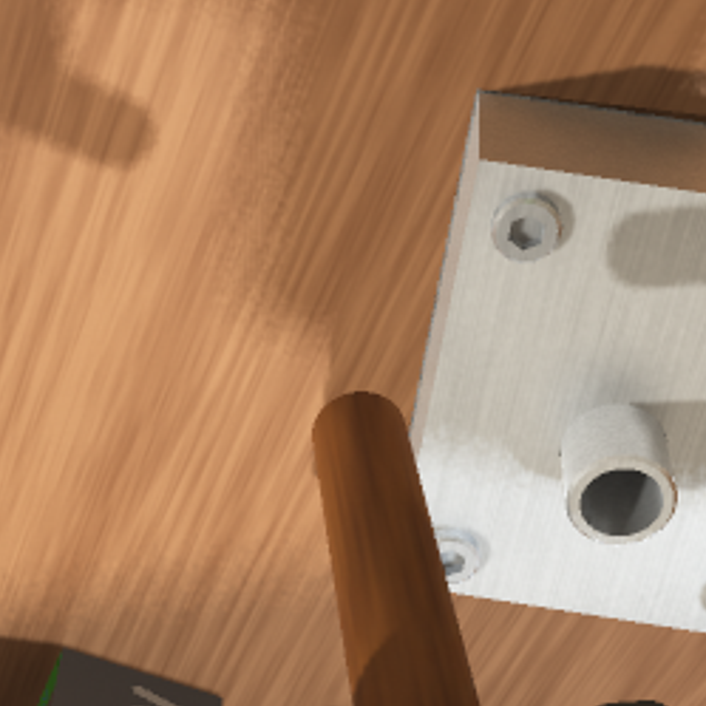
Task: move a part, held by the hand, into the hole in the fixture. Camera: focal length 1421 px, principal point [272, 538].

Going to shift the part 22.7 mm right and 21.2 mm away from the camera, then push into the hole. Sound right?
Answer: No. Tilt the part's tail end 10° left, pivoting on its tip. Then make that move, and slide it straight in.
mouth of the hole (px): [621, 503]
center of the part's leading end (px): [359, 433]
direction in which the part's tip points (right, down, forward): [-0.05, -0.56, 0.83]
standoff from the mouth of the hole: 19.8 mm
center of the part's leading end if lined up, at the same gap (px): [640, 631]
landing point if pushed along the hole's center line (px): [372, 320]
